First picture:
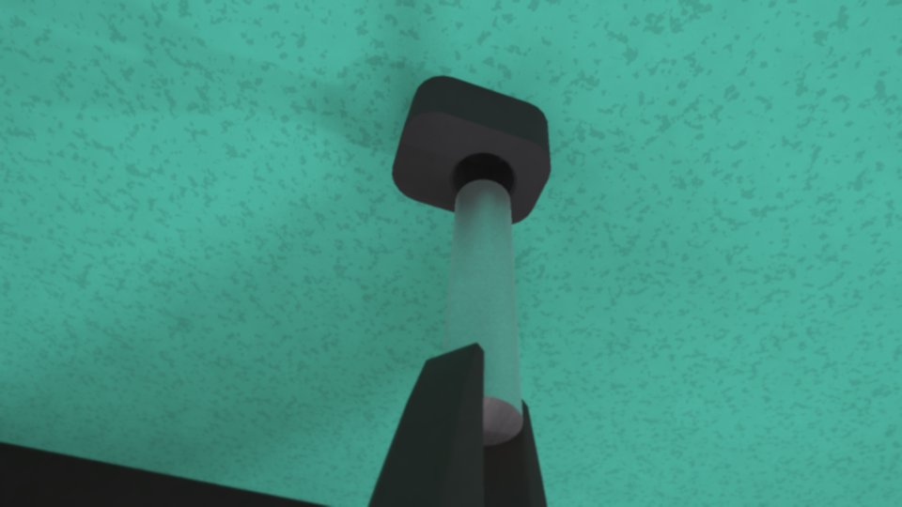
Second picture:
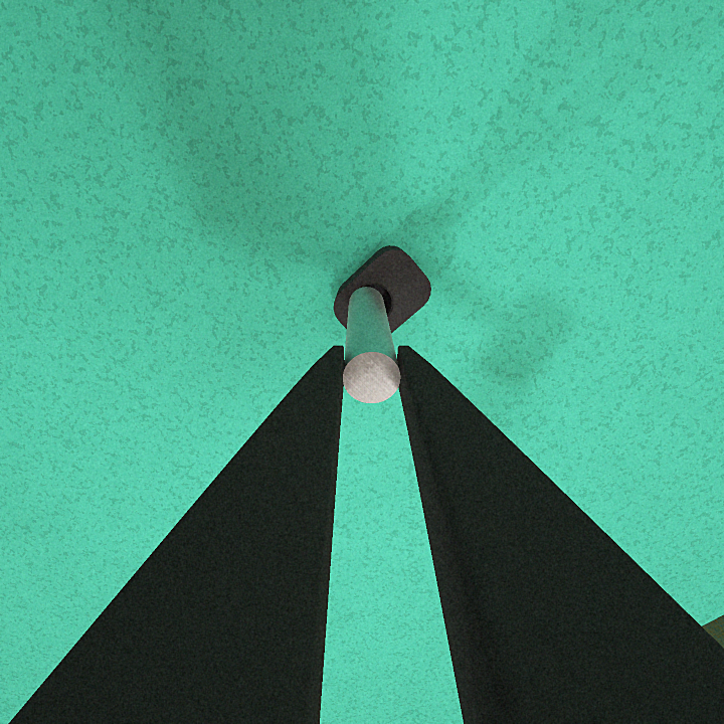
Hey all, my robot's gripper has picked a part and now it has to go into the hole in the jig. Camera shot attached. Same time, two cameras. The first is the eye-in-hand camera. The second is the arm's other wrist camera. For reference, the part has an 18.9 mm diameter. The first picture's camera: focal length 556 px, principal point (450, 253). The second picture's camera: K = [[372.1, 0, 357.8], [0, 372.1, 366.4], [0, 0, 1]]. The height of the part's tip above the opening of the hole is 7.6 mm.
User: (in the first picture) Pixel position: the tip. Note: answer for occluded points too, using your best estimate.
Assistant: (482, 203)
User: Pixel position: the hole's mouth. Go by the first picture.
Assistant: (483, 181)
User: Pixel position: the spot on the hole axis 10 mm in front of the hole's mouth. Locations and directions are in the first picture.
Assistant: (481, 197)
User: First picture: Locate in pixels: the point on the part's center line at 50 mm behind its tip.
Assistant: (481, 304)
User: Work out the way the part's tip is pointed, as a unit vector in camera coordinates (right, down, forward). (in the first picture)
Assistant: [0.05, -0.63, 0.78]
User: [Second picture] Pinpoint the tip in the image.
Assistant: (366, 304)
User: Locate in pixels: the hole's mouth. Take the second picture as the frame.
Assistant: (372, 303)
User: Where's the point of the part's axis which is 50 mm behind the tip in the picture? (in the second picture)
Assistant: (368, 337)
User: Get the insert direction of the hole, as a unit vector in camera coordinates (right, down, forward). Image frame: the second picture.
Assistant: [0.01, -0.38, 0.93]
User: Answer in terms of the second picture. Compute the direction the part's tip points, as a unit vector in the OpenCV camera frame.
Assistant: [0.00, -0.43, 0.90]
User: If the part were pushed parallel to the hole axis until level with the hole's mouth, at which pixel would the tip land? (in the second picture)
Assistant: (366, 301)
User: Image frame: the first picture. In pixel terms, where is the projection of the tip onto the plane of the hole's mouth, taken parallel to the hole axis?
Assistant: (484, 190)
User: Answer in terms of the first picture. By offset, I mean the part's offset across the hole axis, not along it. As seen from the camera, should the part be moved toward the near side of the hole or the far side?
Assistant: near
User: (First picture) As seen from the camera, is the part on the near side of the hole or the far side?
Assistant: far
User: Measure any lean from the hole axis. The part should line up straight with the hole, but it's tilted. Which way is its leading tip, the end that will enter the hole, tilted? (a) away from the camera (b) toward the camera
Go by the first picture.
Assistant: a
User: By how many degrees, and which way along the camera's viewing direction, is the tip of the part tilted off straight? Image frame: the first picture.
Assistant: 2° away from the camera
